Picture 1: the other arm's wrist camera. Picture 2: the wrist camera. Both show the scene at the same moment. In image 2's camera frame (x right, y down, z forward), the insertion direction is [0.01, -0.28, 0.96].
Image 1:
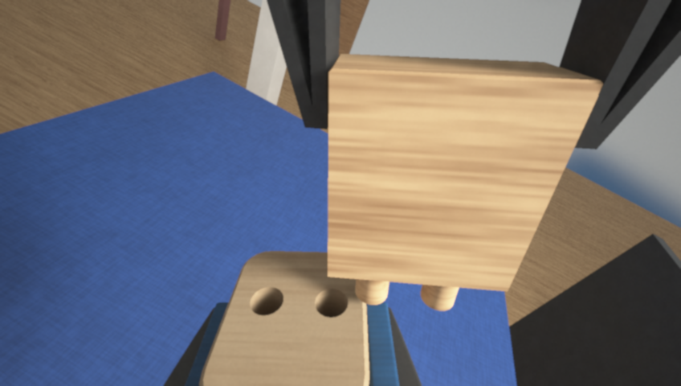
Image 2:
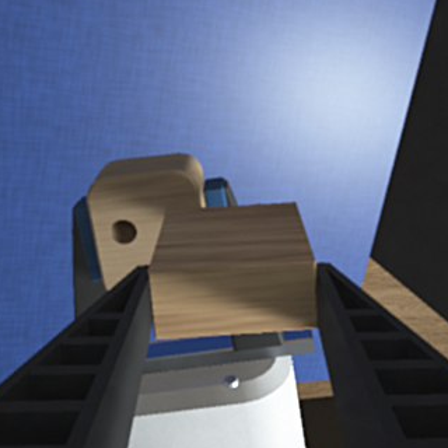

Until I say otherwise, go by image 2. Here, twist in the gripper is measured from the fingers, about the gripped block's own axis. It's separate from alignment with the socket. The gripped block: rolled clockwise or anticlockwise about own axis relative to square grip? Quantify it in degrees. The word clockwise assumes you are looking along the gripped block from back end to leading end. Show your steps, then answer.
Across its leading end, its midline runs from [193, 219] to [272, 214]
Square in the fingers, that would run from [193, 217] to [272, 216]
So it's rolled about 3° anticlockwise
So: anticlockwise, 3°
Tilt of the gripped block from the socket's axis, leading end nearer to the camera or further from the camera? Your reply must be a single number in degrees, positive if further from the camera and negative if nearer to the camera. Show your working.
If it were straight, the gripped block would be seen about 23° from end-on
It's seen about 20° from end-on
Its back end leans 23 - 20 = 3° nearer to the camera, so its leading end points further from the camera
So: +3
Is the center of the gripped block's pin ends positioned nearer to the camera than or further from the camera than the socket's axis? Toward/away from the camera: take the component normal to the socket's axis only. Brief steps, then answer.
Image 2: leading end at [232, 217], socket at [149, 229]
Image 1: leading end at [403, 295], socket at [299, 301]
Let g be the gap along the axis, d the offset away from image 2's camera, and s the offset to the right in image 2
s ≈ 24.2 mm
In image 2 it looks -11.2 mm out along the axis: 0.43 g + 0.89 d - 0.13 s = -11.2
In image 1 it looks -3.2 mm out along the axis: 0.59 g - 0.68 d - 0.43 s = -3.2
Solving: g = 1.1 mm, d = -9.6 mm
So: nearer
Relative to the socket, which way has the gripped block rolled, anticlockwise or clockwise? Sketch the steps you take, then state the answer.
Across its leading end, its midline runs from [193, 219] to [272, 214]
Matched to the socket, that would run from [193, 221] to [272, 212]
So it's rolled about 3° clockwise
So: clockwise
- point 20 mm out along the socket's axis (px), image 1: [291, 243]
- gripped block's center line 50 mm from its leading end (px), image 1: [445, 88]
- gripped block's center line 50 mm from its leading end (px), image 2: [233, 293]
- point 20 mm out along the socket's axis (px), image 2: [139, 259]
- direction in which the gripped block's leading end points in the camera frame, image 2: [-0.01, -0.22, 0.98]
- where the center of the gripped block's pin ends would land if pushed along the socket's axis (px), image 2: [232, 215]
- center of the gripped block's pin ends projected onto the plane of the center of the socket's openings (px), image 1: [403, 298]
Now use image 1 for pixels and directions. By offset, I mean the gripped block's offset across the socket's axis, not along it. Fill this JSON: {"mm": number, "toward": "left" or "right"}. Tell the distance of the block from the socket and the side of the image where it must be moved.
{"mm": 25.9, "toward": "left"}
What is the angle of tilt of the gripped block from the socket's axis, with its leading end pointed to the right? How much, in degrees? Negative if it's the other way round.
-1
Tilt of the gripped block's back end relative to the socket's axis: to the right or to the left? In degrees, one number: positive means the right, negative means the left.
+1
